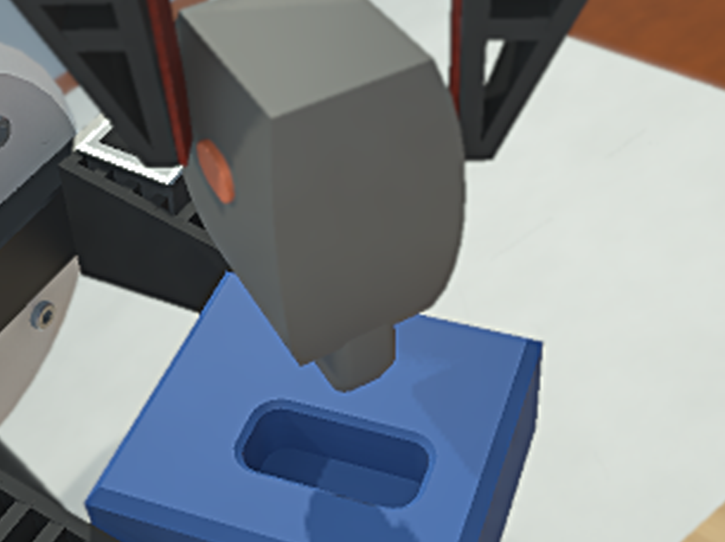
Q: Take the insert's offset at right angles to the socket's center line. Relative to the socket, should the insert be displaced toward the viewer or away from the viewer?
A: Toward the viewer
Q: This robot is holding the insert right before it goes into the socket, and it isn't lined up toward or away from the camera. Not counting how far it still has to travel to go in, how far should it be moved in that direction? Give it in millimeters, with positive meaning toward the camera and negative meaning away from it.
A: +4.9 mm
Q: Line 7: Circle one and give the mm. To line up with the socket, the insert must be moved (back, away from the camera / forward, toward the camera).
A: Forward, toward the camera, 4.9 mm
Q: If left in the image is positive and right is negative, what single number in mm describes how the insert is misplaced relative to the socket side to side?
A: -0.9 mm
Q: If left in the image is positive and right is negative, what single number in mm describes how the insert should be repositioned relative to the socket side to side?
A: +0.9 mm
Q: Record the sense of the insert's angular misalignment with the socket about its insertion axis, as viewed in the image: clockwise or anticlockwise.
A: clockwise
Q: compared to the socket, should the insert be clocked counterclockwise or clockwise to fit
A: counterclockwise
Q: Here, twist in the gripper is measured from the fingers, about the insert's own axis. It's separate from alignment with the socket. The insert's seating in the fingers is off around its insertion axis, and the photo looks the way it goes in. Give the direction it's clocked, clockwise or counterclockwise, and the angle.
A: counterclockwise, 30°
